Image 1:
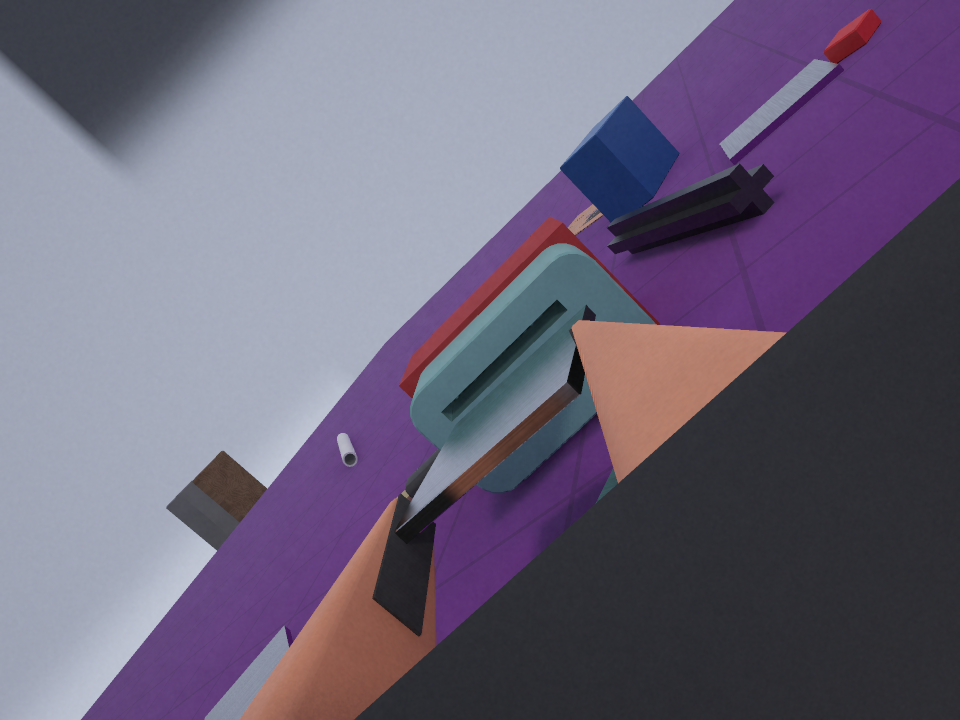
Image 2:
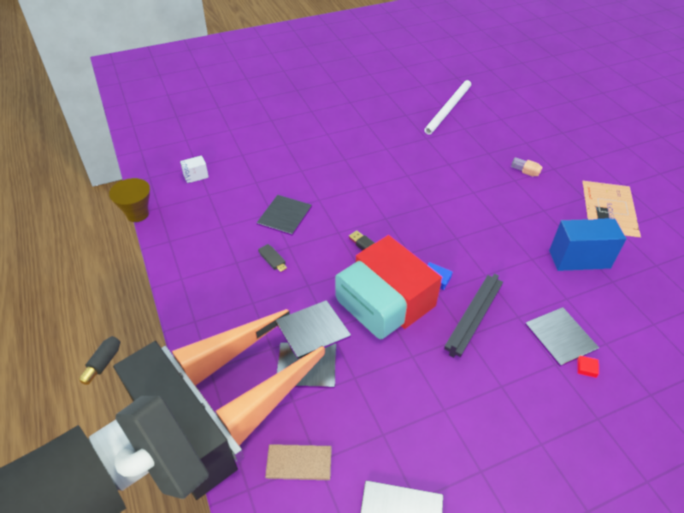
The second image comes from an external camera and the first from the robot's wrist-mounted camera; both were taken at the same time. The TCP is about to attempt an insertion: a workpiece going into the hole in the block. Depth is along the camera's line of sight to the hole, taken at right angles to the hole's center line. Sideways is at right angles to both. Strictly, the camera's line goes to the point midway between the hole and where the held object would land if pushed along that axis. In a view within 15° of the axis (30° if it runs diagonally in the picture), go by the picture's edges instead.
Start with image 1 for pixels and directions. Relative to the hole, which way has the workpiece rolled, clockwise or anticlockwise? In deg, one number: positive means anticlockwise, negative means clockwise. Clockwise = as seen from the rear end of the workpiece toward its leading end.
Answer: 1
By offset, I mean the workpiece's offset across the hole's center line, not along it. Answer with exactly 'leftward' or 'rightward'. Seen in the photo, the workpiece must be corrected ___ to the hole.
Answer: leftward
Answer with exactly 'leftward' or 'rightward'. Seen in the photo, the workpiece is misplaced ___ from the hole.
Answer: rightward
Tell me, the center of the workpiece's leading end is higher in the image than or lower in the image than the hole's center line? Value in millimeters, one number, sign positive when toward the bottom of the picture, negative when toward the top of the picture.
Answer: -4
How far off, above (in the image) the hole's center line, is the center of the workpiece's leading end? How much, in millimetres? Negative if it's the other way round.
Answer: 4
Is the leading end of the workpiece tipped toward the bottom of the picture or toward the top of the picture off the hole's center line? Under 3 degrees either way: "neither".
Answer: up
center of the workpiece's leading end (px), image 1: (522, 371)
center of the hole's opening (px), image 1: (503, 361)
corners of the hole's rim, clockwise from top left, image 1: (441, 412), (557, 299), (567, 309), (451, 422)
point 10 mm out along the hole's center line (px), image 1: (504, 370)
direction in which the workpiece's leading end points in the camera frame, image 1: [0.20, -0.32, 0.93]
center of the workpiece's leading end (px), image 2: (338, 318)
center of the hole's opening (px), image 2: (356, 299)
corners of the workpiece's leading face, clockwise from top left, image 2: (326, 300), (350, 334), (350, 337), (326, 302)
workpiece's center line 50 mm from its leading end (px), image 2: (287, 338)
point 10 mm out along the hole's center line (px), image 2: (348, 304)
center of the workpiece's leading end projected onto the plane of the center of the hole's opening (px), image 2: (361, 302)
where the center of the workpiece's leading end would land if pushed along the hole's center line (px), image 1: (517, 346)
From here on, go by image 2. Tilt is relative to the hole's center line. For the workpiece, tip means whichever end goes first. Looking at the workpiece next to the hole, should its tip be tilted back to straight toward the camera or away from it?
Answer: Its tip should be tilted back away from the camera.
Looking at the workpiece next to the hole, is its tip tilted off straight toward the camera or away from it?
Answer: Its tip is tilted off toward the camera.
